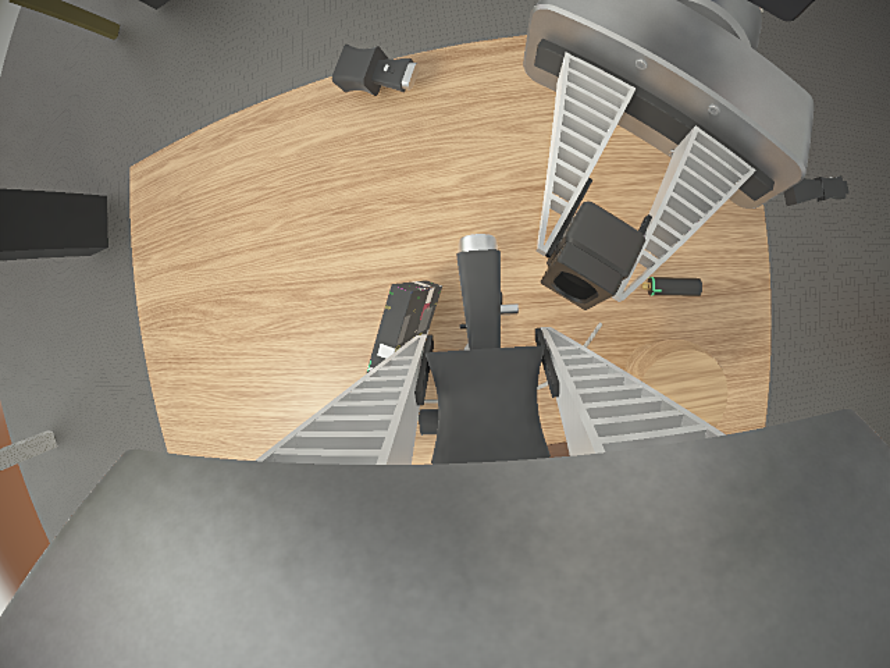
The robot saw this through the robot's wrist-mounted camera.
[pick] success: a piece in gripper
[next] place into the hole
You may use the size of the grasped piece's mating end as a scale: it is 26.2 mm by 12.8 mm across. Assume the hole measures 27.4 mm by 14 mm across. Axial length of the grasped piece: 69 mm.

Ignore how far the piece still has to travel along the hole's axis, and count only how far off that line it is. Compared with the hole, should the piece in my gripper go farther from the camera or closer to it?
It should go farther from the camera.
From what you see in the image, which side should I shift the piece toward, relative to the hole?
The right
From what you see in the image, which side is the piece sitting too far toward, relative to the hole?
The left
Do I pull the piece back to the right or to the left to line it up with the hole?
right
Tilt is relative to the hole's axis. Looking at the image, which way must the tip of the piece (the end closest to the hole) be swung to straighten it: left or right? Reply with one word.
right
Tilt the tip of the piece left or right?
Right
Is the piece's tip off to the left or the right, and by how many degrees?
The left, 34°
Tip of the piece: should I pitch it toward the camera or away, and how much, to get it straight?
Toward, 2°
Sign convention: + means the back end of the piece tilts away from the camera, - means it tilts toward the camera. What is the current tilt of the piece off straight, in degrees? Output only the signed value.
-2
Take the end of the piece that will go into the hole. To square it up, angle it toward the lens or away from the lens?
Toward the lens
